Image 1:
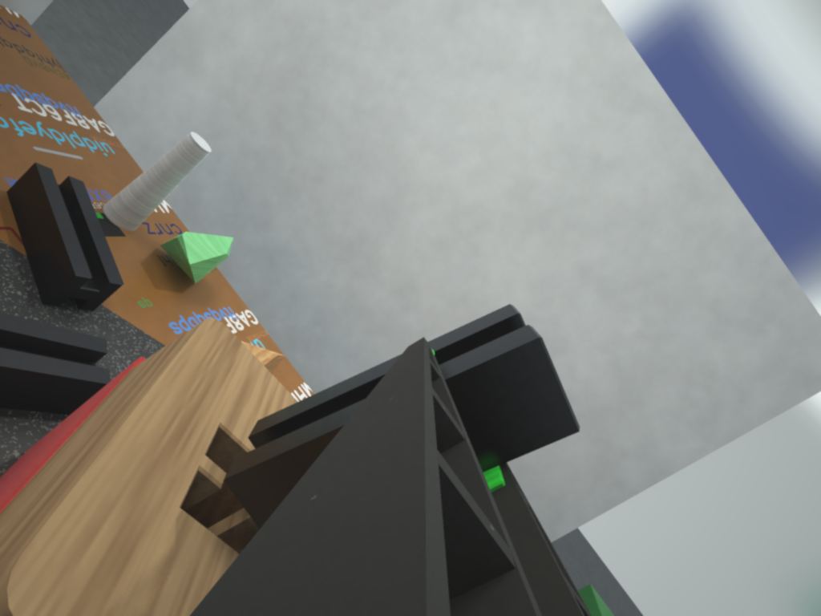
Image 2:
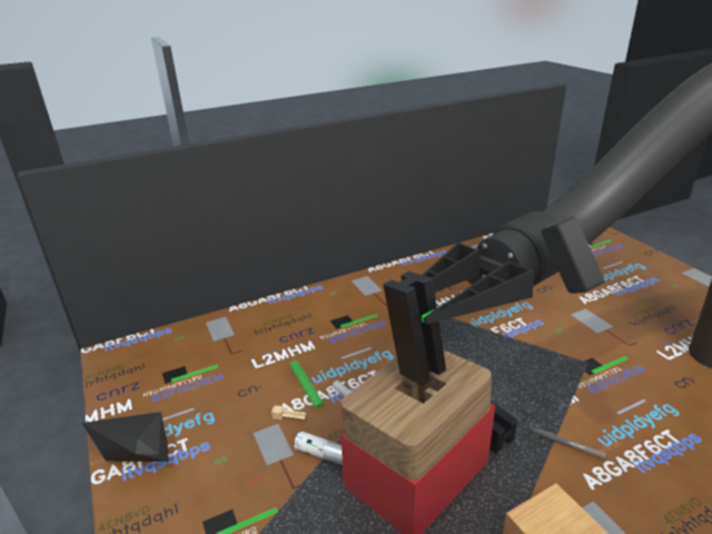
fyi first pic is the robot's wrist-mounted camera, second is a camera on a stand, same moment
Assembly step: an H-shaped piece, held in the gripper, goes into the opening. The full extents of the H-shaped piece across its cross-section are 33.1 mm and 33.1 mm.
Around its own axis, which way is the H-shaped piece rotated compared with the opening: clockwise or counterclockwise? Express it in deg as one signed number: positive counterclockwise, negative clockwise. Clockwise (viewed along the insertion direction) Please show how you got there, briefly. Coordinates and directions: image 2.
Across its tip, its midline runs from [411, 380] to [434, 365]
Matched to the opening, that would run from [413, 381] to [432, 364]
So it's rolled about 8° clockwise
Answer: -8
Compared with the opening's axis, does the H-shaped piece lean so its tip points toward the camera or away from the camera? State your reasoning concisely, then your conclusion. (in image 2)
If it were straight, the H-shaped piece would be seen about 52° from end-on
It's seen about 56° from end-on
Its rear end leans 56 - 52 = 4° away from the camera, so its tip points toward the camera
Answer: toward
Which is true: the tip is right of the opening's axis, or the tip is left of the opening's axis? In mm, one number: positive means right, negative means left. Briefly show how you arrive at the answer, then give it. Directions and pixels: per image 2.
Tip at [423, 372], opening at [420, 385]
Gap along the axis ≈ 13.3 mm
Pushed straight in, it lands at [423, 383]
Its miss has a component of 3.6 px right
Scale that way ≈ 1.0 px/mm
Offset = 3.6 / 1.0 = 3.6 mm
Answer: +3.6
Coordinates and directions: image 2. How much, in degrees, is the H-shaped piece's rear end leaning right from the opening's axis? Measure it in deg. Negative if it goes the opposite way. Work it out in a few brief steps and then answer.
Tip at [423, 372]
50 mm back along its center line: [415, 329]
If it were straight, that would be at [421, 331]
The difference has a component of 5.4 px left
At about 1.05 px/mm, that's 5.4 / 1.05 = 5.1 mm
Its rear end leans asin(5.1 / 50) = 6° that way, so its tip points right
Answer: -6
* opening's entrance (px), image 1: [241, 493]
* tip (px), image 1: [266, 484]
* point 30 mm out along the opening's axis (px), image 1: [309, 454]
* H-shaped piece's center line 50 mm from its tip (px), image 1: [396, 427]
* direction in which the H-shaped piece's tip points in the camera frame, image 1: [-0.90, 0.43, 0.10]
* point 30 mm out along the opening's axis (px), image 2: [418, 361]
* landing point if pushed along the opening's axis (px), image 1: [236, 502]
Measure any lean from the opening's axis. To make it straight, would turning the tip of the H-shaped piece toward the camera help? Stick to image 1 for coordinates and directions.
No
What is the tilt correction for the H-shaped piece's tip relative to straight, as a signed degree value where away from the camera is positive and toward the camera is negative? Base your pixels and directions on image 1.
+5°
